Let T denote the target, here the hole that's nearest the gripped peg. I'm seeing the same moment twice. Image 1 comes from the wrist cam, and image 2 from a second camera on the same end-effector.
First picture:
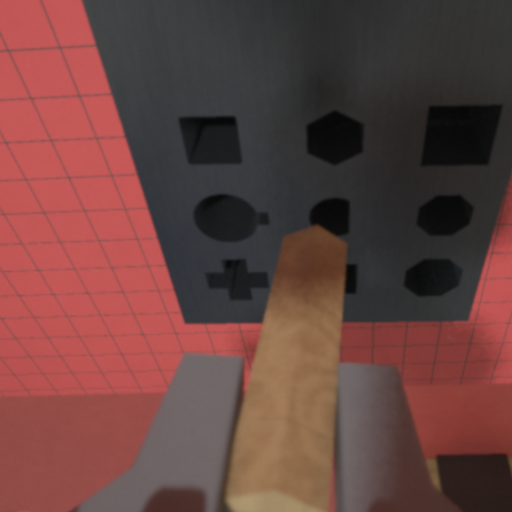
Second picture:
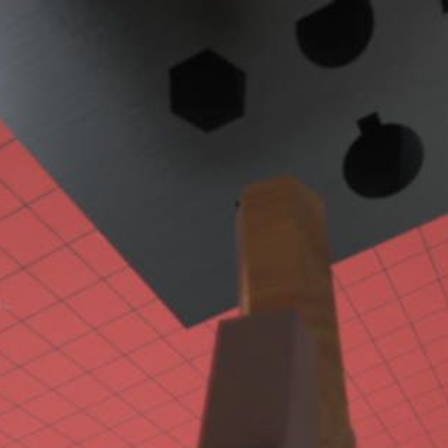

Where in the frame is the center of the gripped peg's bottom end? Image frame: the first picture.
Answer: (314, 254)

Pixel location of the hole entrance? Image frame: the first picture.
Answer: (335, 139)

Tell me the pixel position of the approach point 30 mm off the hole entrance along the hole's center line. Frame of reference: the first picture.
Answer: (337, 215)

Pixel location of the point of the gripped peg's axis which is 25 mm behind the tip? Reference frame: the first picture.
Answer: (301, 337)

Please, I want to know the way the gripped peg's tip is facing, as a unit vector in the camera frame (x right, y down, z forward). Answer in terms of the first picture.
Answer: [0.09, -0.57, 0.82]

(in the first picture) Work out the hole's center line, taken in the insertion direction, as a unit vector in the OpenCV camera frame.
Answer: [0.01, -0.68, 0.73]

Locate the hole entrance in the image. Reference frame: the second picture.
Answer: (208, 92)

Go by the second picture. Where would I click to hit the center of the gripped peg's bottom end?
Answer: (278, 209)

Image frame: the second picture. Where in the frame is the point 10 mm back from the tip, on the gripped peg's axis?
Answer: (282, 254)

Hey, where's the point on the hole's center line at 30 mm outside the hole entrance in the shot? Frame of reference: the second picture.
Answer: (226, 183)

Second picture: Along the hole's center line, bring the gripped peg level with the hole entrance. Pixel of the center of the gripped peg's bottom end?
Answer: (250, 101)

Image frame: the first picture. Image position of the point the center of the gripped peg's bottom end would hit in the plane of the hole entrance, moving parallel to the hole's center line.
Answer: (315, 160)

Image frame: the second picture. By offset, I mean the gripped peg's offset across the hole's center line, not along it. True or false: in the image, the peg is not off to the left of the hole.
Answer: True

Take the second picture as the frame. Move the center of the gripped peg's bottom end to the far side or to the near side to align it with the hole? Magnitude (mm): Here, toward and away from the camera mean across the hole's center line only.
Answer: near side, 3.4 mm

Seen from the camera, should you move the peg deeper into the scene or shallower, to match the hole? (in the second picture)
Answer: Shallower

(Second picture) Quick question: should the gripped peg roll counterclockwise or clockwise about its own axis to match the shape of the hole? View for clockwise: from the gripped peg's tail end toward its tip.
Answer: counterclockwise

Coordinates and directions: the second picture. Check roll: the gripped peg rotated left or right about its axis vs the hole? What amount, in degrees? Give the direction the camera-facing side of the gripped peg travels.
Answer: right, 6 deg

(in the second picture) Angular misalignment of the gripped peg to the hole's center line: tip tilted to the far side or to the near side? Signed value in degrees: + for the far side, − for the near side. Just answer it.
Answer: -7

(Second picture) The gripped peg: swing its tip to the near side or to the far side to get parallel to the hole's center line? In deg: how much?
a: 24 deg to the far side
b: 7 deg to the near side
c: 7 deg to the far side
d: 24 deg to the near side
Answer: c

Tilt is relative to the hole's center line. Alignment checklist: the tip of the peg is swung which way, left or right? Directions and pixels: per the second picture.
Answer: right

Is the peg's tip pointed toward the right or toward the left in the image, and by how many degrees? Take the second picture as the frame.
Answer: Toward the right, 7°

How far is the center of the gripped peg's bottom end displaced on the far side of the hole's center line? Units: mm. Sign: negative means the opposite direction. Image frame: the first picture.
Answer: +6.7

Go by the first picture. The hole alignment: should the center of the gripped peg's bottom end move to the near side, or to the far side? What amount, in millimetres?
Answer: near side, 6.7 mm
